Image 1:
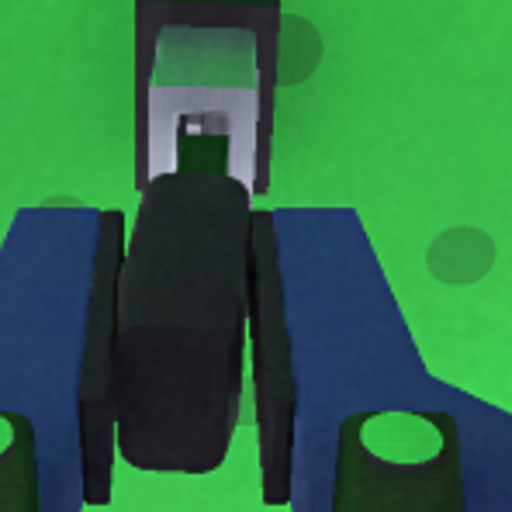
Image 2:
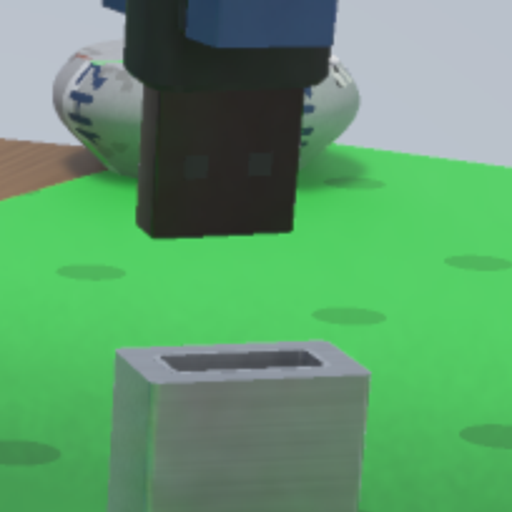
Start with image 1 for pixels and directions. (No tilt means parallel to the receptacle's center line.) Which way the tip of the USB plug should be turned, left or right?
It should be turned to the left.
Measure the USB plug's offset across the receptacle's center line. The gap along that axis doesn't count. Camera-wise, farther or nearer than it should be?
Nearer
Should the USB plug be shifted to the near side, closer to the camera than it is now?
No
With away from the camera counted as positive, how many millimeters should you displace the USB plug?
3 mm
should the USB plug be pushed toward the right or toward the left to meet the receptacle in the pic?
toward the left
